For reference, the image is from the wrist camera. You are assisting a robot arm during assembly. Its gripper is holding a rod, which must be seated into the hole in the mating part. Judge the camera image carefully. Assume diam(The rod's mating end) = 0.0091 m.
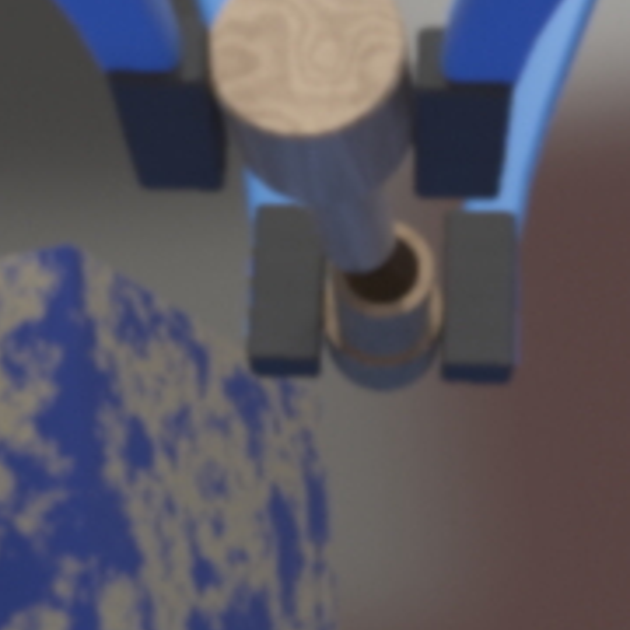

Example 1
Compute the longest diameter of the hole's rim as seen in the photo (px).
78 px

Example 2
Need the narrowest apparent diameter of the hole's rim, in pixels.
72 px

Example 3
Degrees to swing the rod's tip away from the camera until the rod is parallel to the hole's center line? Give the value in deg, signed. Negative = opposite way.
1

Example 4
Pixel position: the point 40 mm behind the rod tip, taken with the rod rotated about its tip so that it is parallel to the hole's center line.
(350, 76)

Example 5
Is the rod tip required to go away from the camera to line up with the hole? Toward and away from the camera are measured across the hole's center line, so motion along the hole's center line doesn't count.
no

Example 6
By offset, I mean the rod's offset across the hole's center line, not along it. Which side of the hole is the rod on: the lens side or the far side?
the far side

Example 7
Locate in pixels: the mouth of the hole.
(381, 268)

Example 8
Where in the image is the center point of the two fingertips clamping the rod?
(320, 166)

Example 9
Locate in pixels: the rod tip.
(359, 240)

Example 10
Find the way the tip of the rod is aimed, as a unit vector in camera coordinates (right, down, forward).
[0.09, 0.24, 0.97]

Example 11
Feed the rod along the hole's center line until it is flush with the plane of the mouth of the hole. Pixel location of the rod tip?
(359, 249)

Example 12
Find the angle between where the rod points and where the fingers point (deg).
6 degrees

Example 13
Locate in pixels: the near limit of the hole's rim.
(383, 305)

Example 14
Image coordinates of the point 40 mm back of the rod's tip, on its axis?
(311, 70)

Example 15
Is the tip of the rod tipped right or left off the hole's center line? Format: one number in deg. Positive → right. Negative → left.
5

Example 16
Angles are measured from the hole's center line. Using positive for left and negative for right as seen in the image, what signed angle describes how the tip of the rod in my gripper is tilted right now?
-5°

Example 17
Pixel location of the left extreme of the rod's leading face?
(330, 242)

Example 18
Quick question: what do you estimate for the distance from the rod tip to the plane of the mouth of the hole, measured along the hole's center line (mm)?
3 mm
